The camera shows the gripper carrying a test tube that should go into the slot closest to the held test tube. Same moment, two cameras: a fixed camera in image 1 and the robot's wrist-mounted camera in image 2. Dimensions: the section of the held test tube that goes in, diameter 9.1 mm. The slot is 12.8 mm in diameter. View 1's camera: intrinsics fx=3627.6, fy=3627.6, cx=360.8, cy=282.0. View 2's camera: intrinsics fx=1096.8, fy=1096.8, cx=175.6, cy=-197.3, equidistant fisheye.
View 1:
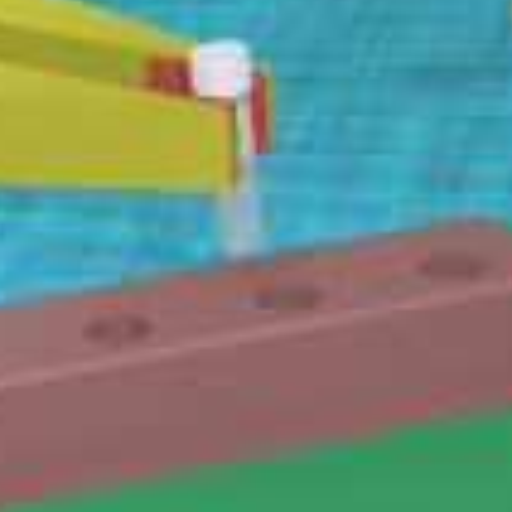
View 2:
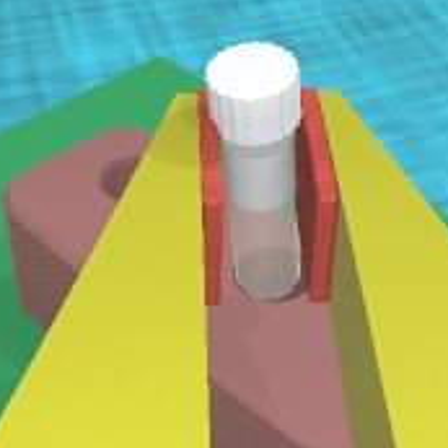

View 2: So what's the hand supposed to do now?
Swing the test tube's upper end 3° right and 5° farther from the camera, pivoting on its lower end. Move the test tube 9.9 mm farther from the camera. Then guide it straight in.
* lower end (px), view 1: (242, 245)
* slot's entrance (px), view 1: (288, 296)
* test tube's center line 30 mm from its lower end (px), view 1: (223, 95)
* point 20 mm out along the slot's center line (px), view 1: (282, 201)
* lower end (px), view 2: (268, 277)
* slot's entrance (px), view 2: (273, 273)
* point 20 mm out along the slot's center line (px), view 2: (276, 174)
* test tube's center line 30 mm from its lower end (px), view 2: (256, 124)
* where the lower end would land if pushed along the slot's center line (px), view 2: (267, 318)
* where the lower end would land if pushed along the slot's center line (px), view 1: (244, 285)
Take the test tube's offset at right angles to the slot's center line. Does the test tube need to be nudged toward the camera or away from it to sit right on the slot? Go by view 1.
Toward it
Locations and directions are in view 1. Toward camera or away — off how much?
5.8 mm away from the camera.
